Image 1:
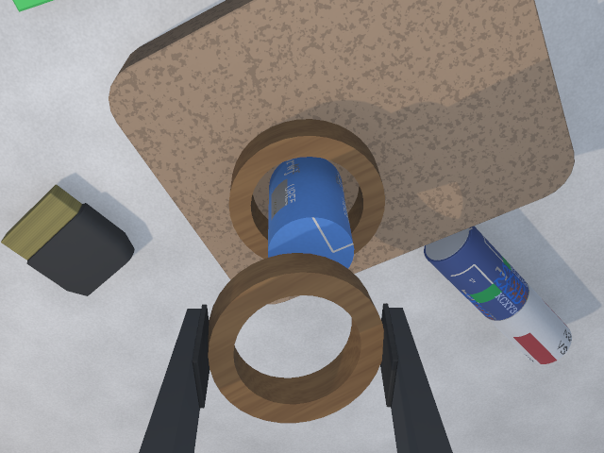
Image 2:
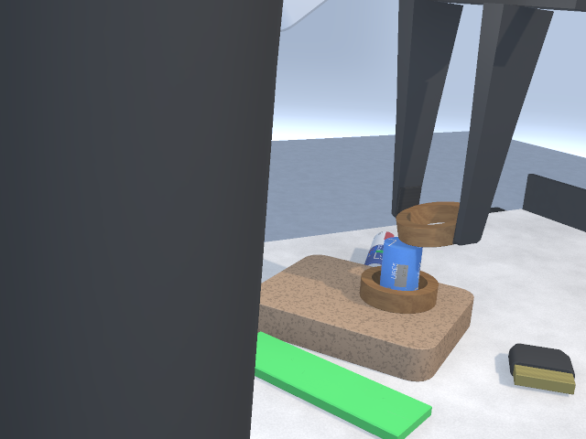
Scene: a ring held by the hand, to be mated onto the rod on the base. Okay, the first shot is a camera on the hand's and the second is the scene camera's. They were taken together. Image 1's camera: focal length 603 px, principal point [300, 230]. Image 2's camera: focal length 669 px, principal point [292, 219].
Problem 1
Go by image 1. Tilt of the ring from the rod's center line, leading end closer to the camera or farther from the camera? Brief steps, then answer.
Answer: If it were straight, the ring would be seen about 43° from end-on
It's seen about 33° from end-on
Its rear end leans 43 - 33 = 10° closer to the camera, so its leading end points farther from the camera
Final answer: farther

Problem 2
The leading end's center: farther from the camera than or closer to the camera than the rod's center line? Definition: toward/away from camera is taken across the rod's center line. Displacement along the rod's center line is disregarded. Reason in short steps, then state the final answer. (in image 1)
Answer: Image 1: leading end at [292, 327], rod at [311, 253]
Image 2: leading end at [436, 232], rod at [403, 243]
Let g be the gap along the axis, d the offset away from image 1's camera, and s the offset to the right in image 1
s ≈ -5.6 mm
In image 1 it looks 18.3 mm out along the axis: 0.59 g + 0.8 d + 0.03 s = 18.3
In image 2 it looks 7.8 mm out along the axis: 0.95 g + 0.24 d + 0.22 s = 7.8
Solving: g = 4.5 mm, d = 19.8 mm
Final answer: farther

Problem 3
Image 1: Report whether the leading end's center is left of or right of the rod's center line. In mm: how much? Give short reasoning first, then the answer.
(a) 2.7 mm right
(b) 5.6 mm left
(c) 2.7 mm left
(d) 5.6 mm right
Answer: Leading end at [292, 327], rod at [311, 253]
Gap along the axis ≈ 4.7 mm
Pushed straight on, it lands at [292, 315]
Its miss has a component of 22.3 px left
Scale that way ≈ 4.0 px/mm
Offset = 22.3 / 4.0 = 5.6 mm
Final answer: b

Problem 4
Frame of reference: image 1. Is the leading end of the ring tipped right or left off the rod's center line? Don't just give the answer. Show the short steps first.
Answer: Leading end at [292, 327]
10 mm back along its center line: [297, 350]
If it were straight, that would be at [293, 356]
The difference has a component of 4.7 px right
At about 4.19 px/mm, that's 4.7 / 4.19 = 1.1 mm
Its rear end leans asin(1.1 / 10) = 6° that way, so its leading end points left
Final answer: left

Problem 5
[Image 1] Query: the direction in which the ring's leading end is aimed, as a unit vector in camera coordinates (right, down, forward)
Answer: [-0.14, -0.39, 0.91]

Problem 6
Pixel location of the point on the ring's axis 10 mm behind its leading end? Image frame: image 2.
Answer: [435, 215]

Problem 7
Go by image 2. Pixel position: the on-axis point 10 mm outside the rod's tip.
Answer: [405, 225]

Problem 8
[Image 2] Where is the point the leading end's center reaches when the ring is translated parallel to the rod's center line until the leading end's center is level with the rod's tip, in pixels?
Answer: [435, 240]

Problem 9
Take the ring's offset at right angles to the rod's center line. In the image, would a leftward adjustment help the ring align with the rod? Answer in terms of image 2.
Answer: Yes

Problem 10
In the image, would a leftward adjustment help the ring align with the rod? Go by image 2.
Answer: Yes

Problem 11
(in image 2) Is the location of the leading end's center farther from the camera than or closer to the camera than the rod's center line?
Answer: farther

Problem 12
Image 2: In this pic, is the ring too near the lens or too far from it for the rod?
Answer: Too far
